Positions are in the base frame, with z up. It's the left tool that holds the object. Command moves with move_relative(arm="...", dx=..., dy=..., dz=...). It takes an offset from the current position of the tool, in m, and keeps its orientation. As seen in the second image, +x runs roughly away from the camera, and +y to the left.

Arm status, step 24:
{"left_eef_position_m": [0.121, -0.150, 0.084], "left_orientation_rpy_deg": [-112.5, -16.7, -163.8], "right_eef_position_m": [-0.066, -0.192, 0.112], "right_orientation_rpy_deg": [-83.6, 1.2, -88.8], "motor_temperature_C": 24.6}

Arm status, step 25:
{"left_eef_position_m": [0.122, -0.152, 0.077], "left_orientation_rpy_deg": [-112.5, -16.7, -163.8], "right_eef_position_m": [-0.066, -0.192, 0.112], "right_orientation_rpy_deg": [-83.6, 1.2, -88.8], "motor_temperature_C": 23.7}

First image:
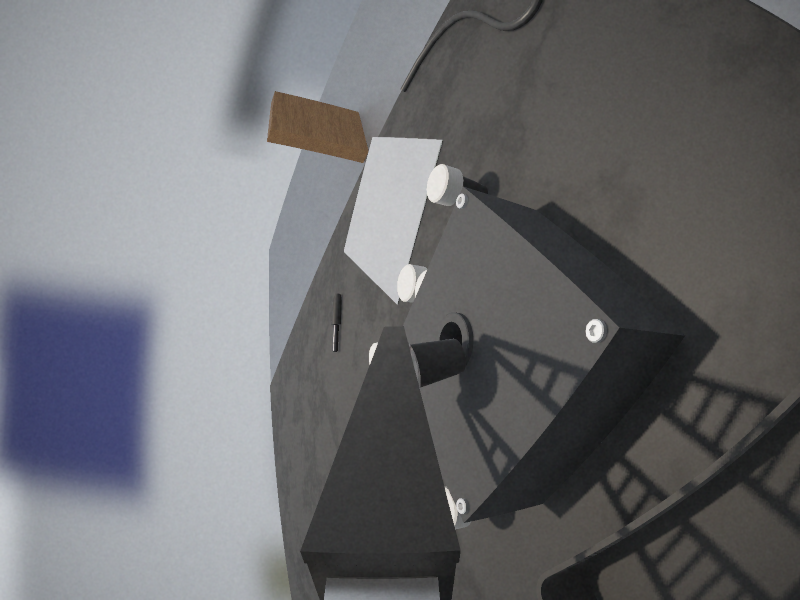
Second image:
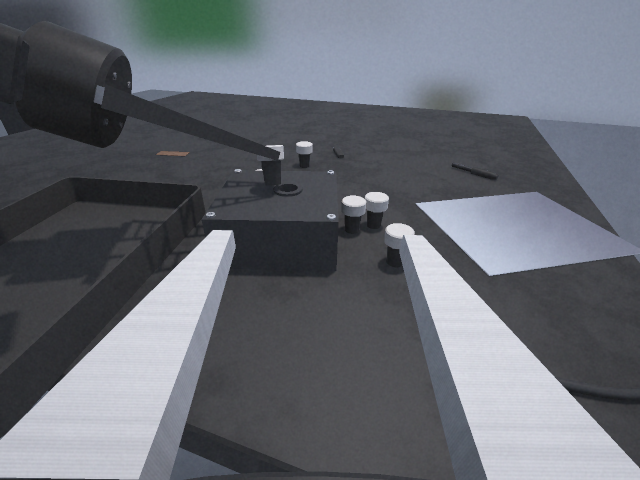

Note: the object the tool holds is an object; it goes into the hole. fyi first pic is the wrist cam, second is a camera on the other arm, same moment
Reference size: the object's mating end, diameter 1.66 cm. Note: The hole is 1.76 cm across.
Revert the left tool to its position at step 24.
move_relative(arm="left", dx=-0.001, dy=0.002, dz=0.007)

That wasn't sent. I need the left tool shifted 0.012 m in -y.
move_relative(arm="left", dx=0.000, dy=-0.012, dz=0.000)

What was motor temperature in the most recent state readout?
23.7 C
